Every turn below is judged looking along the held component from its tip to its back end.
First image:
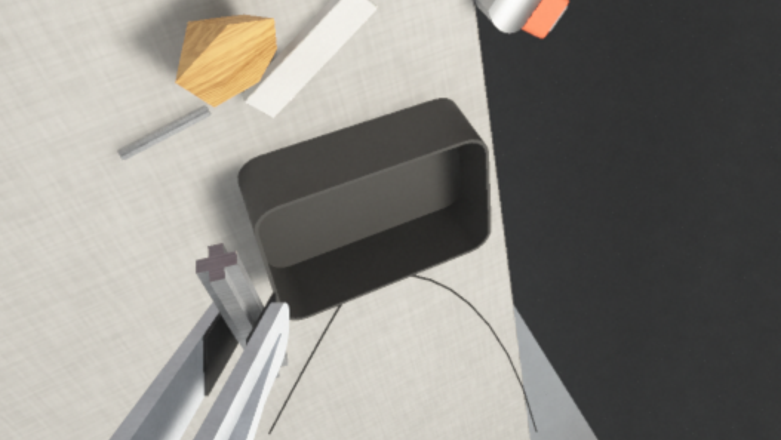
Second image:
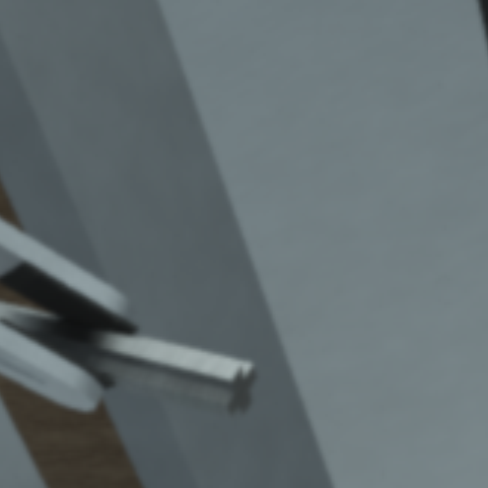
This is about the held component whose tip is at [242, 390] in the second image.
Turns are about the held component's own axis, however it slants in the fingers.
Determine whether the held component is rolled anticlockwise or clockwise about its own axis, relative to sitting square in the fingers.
clockwise
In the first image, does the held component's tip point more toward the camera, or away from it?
away
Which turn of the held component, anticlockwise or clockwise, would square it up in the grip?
anticlockwise
